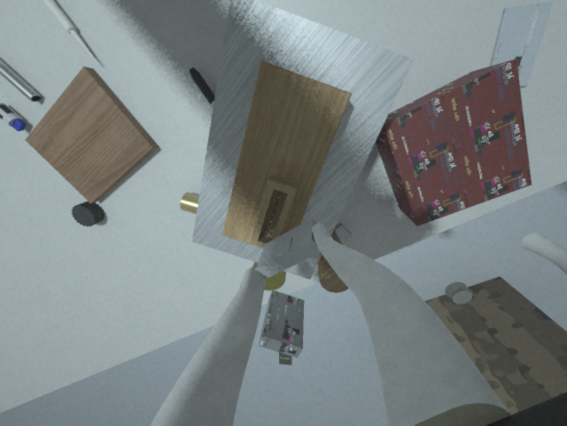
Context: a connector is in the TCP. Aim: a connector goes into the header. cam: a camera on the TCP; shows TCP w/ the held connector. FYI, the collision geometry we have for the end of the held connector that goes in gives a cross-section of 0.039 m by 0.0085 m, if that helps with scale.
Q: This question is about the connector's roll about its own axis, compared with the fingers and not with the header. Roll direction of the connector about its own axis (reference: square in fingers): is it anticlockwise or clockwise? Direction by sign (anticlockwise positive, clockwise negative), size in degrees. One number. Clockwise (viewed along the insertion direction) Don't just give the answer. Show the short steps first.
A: Across its leading end, its midline runs from [268, 248] to [316, 222]
Square in the fingers, that would run from [268, 248] to [316, 223]
So it's rolled about 1° anticlockwise
So: +1

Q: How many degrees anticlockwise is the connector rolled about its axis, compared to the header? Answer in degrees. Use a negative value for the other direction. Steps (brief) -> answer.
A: Across its leading end, its midline runs from [268, 248] to [316, 222]
Matched to the header, that would run from [282, 257] to [300, 211]
So it's rolled about 36° clockwise
So: -36

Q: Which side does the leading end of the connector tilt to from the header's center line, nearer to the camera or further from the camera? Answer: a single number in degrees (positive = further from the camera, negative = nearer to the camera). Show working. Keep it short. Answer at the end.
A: If it were straight, the connector would be seen about 30° from end-on
It's seen about 35° from end-on
Its rear end leans 35 - 30 = 5° further from the camera, so its leading end points nearer to the camera
So: -5

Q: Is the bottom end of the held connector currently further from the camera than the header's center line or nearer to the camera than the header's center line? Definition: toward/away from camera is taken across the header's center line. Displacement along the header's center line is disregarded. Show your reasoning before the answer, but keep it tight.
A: Leading end at [291, 236], header at [271, 218]
Gap along the axis ≈ 3.2 mm
Pushed straight in, it lands at [291, 233]
Its miss has a component of 9.9 px further from the camera
Scale that way ≈ 1.33 px/mm
Offset = 9.9 / 1.33 = 7.4 mm
So: Further
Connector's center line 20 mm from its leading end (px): [287, 256]
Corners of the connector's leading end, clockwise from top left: [264, 244], [312, 217], [319, 227], [272, 252]
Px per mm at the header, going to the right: 1.5
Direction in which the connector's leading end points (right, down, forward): [0.12, -0.47, 0.87]
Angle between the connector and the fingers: 14 degrees
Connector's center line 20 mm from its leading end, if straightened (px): [288, 253]
